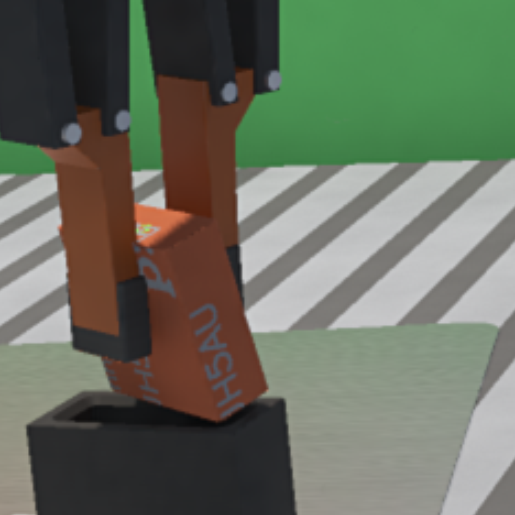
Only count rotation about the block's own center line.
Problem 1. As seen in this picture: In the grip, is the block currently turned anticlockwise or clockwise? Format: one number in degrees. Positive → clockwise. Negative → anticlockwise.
6.2

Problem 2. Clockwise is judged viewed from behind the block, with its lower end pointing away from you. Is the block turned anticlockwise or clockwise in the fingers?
Clockwise
